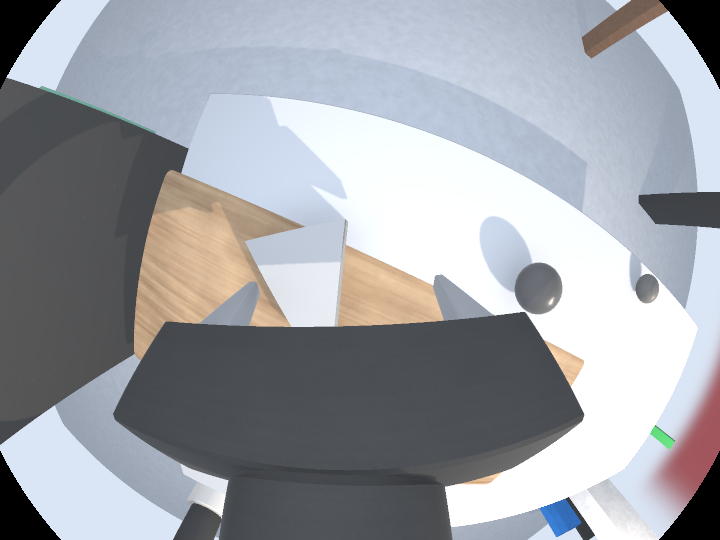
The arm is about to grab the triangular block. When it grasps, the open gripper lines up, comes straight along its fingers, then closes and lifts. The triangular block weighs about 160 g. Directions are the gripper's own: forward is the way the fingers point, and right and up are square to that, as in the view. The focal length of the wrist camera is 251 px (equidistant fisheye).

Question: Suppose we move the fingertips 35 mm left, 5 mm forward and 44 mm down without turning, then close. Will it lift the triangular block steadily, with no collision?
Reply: Yes.

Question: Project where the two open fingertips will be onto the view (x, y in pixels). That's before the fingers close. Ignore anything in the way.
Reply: (235, 329) and (375, 329)

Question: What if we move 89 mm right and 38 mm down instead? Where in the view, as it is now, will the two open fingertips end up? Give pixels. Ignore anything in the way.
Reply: (398, 326) and (528, 313)

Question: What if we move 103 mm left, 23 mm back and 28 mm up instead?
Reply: (116, 275) and (242, 269)
